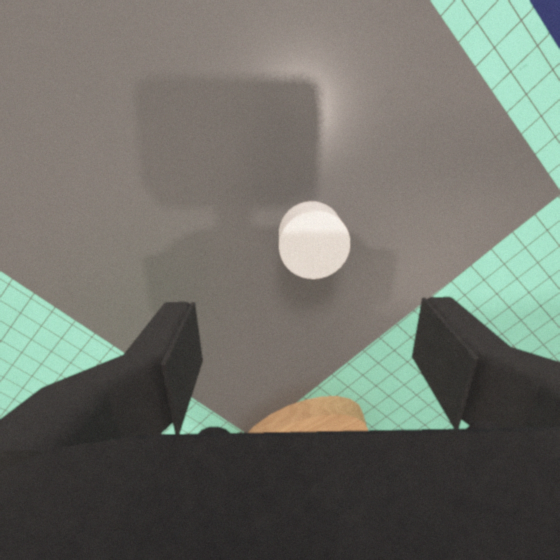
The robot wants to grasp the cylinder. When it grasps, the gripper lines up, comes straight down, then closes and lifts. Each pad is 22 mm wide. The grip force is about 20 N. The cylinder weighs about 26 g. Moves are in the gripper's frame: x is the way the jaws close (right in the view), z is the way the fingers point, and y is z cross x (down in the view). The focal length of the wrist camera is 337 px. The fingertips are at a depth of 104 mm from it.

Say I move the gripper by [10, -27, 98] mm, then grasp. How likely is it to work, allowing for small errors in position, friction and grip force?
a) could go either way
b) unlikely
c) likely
b
